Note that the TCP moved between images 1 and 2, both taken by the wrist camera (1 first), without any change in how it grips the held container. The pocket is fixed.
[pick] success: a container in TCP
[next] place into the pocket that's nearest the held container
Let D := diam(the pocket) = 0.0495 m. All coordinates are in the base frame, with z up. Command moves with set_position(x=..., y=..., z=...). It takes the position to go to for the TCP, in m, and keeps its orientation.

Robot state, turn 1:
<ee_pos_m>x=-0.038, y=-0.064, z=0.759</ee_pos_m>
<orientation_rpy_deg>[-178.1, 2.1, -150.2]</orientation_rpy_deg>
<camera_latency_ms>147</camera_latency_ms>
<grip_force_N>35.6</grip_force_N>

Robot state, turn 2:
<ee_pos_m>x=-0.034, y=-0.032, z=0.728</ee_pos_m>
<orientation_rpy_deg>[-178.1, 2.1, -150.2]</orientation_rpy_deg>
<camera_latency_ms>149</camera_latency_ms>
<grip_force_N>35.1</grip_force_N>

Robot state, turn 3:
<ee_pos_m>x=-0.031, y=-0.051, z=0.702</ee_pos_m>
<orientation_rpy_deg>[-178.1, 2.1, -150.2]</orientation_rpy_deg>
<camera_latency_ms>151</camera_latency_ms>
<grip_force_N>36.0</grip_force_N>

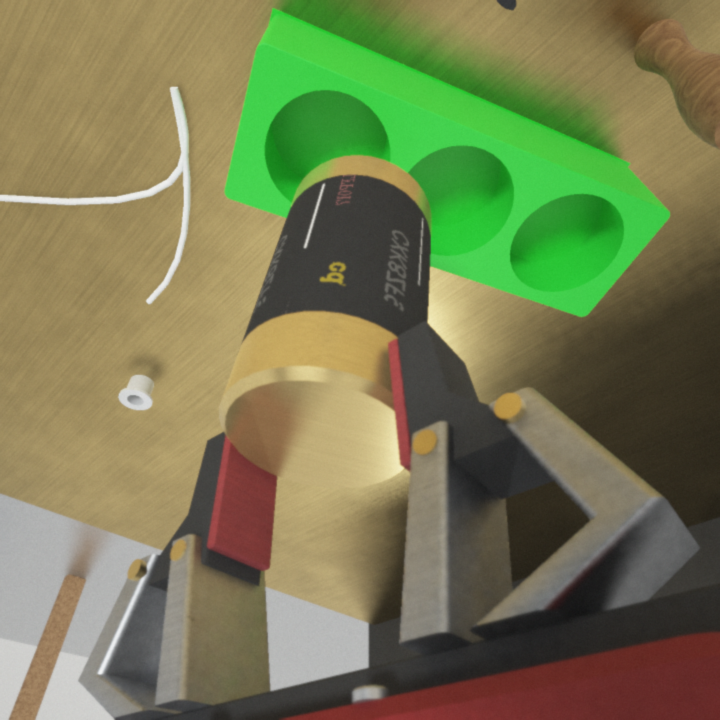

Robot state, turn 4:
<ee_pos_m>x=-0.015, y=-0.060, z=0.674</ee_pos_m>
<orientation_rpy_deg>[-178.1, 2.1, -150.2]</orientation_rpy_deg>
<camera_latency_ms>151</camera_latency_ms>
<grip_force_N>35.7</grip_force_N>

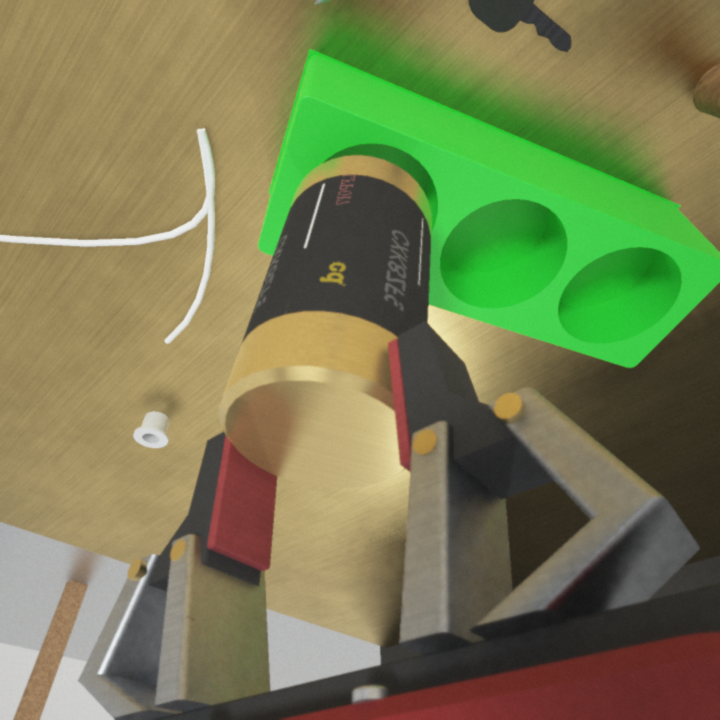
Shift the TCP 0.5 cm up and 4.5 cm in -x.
set_position(x=-0.060, y=-0.060, z=0.679)

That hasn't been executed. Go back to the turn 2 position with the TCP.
set_position(x=-0.034, y=-0.032, z=0.728)
